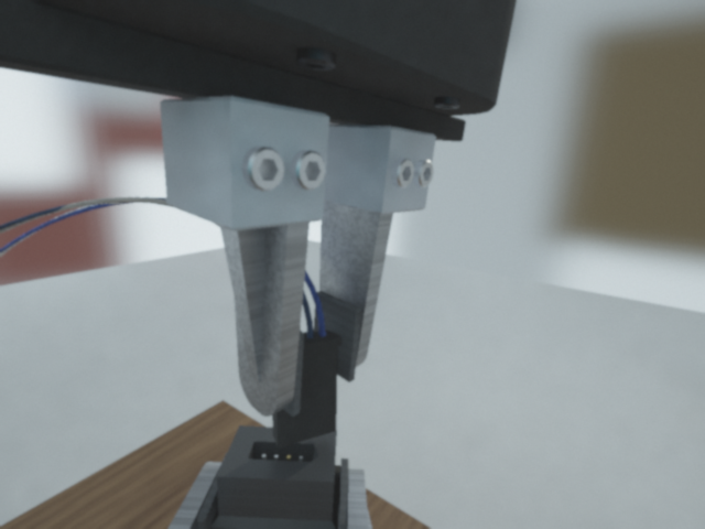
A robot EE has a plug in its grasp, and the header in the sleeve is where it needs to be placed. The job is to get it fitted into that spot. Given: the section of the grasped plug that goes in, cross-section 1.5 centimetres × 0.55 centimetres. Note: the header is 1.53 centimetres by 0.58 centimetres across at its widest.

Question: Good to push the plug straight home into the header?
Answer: Not yet. Swing the plug's back end 4° toward the viewer, pivoting on its tip. Roll it 26° clockwise, as seen from its back end. Move the plug 5 mm to the left and 2 mm toward the viewer. Then push it straight in.
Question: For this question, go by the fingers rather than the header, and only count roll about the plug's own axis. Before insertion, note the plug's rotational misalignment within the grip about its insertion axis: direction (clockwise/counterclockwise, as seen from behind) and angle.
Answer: Clockwise, 22°
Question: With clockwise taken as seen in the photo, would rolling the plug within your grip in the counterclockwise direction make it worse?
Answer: No
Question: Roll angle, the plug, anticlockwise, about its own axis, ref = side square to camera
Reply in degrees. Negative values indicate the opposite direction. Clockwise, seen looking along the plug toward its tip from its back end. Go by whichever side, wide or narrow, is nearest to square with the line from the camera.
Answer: +19
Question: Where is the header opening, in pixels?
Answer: (282, 451)
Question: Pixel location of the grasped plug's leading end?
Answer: (305, 433)
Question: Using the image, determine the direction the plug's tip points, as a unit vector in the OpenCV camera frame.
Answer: [-0.02, 0.98, 0.19]
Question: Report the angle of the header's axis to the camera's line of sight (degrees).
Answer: 48
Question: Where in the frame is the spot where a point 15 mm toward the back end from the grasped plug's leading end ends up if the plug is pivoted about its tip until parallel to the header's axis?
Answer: (306, 379)
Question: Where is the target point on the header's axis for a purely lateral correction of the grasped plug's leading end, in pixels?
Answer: (282, 440)
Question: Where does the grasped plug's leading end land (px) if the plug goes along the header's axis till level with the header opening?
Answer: (304, 444)
